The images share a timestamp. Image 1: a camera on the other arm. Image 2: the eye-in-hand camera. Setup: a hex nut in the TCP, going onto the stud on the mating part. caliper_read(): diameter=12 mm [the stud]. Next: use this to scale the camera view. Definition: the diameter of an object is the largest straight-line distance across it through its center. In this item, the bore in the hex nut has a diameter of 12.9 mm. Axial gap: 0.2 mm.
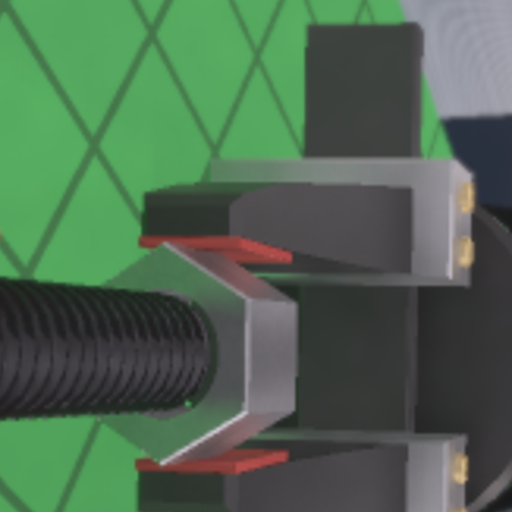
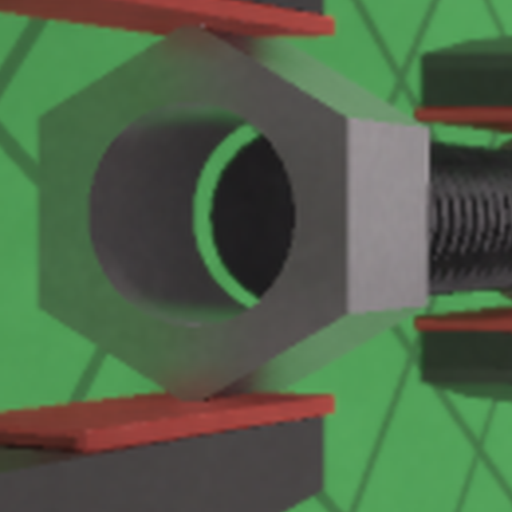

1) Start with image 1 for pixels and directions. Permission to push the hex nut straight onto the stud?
Yes. It's lined up and straight, so guide it straight on.
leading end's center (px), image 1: (161, 353)
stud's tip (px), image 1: (161, 352)
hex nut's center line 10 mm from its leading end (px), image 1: (214, 355)
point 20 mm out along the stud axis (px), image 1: (259, 354)
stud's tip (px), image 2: (290, 218)
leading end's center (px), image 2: (287, 215)
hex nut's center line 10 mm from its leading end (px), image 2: (192, 214)
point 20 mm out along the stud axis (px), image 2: (78, 216)
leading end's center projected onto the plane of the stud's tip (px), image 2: (288, 215)
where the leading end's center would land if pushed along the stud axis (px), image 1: (160, 353)
